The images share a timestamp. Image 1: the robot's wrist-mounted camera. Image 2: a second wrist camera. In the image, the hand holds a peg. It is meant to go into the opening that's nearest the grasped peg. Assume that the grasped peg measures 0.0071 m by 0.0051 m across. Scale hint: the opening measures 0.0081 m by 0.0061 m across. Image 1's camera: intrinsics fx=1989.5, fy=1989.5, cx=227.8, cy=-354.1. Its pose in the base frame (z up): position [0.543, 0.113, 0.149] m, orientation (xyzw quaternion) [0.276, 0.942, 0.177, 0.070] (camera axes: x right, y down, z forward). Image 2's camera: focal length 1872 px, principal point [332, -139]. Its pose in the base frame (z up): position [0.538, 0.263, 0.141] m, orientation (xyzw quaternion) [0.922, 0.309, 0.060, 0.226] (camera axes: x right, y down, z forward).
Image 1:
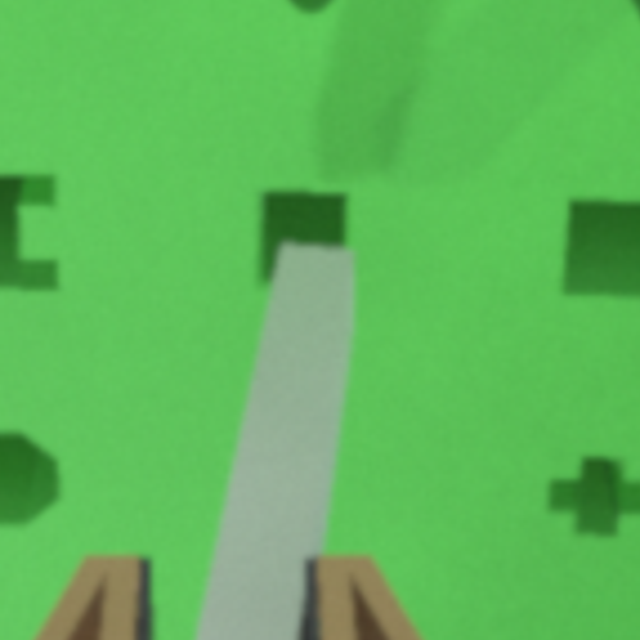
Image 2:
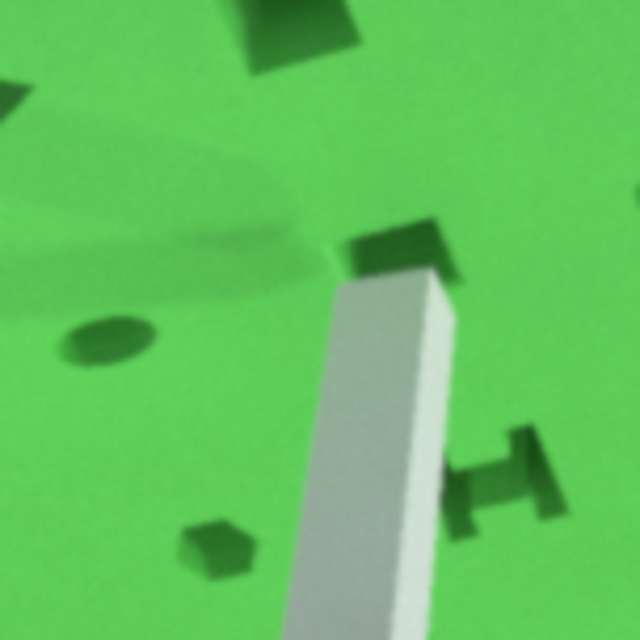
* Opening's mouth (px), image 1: [304, 240]
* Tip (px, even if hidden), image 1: [317, 288]
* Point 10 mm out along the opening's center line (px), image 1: [304, 336]
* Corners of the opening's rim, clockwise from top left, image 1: [262, 193], [348, 195], [345, 286], [261, 284]
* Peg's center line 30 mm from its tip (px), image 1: [265, 581]
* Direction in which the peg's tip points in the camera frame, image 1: [0.14, -0.24, 0.96]
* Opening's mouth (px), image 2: [395, 264]
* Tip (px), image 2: [396, 295]
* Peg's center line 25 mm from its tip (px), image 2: [357, 610]
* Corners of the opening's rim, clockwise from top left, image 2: [329, 247], [433, 219], [460, 282], [357, 309]
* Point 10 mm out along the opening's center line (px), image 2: [395, 358]
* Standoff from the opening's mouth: 4.6 mm
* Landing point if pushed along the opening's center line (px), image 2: [396, 253]
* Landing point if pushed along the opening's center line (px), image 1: [317, 245]

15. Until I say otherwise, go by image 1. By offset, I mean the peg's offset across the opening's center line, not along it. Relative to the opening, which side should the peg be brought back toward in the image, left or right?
Left

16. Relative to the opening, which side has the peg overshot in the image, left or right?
Right

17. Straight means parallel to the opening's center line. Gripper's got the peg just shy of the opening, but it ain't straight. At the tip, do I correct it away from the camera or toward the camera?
Toward

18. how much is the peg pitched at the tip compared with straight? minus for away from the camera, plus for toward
-8°

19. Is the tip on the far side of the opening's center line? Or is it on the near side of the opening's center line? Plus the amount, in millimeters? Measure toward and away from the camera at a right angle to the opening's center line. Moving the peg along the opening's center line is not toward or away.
Far side, 0.4 mm

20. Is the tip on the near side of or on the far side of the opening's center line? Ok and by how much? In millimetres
Far side, 0.4 mm

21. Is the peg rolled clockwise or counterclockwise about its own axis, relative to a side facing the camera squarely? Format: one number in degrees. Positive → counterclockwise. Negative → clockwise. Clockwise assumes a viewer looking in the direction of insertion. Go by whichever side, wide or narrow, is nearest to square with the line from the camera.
8
